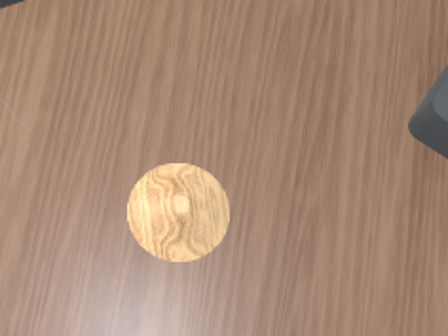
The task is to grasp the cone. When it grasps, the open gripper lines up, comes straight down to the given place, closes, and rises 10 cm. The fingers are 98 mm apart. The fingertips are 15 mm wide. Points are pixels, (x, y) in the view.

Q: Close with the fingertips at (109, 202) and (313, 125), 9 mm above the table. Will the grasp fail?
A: Yes
